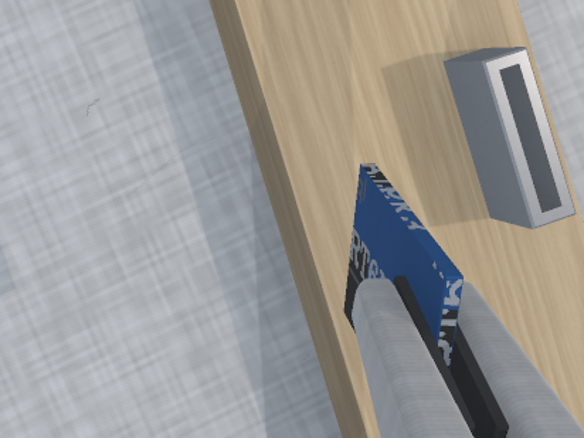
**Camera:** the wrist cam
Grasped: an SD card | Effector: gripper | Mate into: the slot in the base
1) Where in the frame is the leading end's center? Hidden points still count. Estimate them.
(358, 238)

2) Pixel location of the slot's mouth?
(530, 138)

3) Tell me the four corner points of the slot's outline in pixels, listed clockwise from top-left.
(498, 70), (519, 63), (562, 206), (542, 213)

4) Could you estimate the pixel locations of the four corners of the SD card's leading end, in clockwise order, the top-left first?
(359, 162), (374, 163), (357, 311), (343, 311)

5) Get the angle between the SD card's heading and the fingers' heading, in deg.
11.5

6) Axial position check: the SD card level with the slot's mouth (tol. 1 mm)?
no

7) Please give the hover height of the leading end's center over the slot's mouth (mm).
23

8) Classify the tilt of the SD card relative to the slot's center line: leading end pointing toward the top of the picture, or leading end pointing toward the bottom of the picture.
up

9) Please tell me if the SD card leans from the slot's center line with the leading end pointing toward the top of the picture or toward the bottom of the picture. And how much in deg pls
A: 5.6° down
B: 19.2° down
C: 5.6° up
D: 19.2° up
D

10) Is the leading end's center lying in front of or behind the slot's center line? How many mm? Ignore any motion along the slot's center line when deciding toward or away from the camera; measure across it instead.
37 mm in front

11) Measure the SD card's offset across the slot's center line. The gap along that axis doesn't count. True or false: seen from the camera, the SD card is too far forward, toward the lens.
True

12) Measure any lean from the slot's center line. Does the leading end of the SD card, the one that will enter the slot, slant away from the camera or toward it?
away

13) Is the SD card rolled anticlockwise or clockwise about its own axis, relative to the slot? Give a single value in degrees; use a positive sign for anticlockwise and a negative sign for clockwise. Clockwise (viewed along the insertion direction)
-16.7

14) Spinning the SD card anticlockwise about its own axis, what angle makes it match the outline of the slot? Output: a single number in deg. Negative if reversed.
+16.7

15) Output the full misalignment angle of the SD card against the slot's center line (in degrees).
19.3
